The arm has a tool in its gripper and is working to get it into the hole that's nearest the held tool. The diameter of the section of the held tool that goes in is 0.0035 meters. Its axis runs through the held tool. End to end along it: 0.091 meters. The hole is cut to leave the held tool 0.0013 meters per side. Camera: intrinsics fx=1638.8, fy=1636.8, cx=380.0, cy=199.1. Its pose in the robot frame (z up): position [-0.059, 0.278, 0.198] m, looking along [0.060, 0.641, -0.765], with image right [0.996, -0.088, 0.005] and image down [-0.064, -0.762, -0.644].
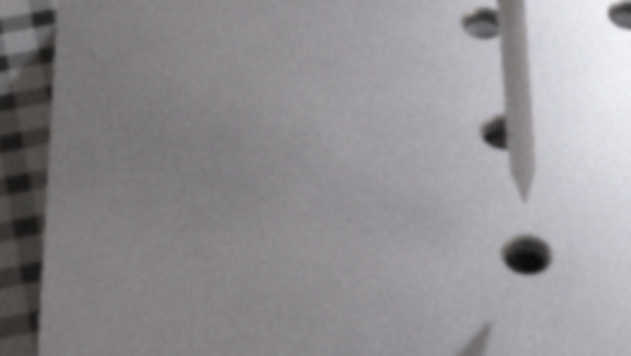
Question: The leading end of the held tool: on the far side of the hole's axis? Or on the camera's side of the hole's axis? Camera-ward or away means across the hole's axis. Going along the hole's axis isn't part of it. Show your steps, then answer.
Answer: Leading end at (525, 201), hole at (526, 254)
Gap along the axis ≈ 8.8 mm
Pushed straight in, it lands at (520, 243)
Its miss has a component of 10.8 px away from the camera
Scale that way ≈ 5.75 px/mm
Offset = 10.8 / 5.75 = 1.9 mm
=> far side
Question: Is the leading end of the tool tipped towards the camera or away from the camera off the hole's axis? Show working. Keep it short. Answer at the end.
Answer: Leading end at (525, 201)
20 mm back along its center line: (515, 71)
If it were straight, that would be at (536, 97)
The difference has a component of 27.3 px away from the camera
At about 5.78 px/mm, that's 27.3 / 5.78 = 4.7 mm
Its rear end leans asin(4.7 / 20) = 14° that way, so its leading end points towards the camera
=> towards
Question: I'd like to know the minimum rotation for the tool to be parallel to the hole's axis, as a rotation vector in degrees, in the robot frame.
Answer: [15, 5, 0]
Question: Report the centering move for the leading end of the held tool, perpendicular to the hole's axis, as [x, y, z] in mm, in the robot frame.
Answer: [0.6, -2.1, 0.0]
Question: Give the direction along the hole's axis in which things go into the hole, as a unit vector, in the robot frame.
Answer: [0.00, 0.00, -1.00]
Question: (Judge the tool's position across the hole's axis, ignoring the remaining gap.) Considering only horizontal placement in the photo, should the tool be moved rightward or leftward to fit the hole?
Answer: It should be moved rightward.
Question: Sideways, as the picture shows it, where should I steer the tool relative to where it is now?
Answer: Further right
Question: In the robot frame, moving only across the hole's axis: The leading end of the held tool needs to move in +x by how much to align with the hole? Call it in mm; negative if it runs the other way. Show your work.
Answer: Move right ≈ 1.0 mm, along [0.97, -0.23, 0.00]
Move away from the camera ≈ -1.9 mm, along [0.23, 0.97, 0.00]
x: 1.0 × 0.97 + -1.9 × 0.23 = 0.5 mm
=> 0.5
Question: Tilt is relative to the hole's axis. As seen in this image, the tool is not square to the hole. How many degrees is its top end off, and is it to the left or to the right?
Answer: 8 degrees, to the left
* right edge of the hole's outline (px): (549, 257)
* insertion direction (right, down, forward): [0.00, 0.64, 0.77]
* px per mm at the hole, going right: 7.4
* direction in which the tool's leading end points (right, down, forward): [0.11, 0.81, 0.57]
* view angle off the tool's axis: 55°
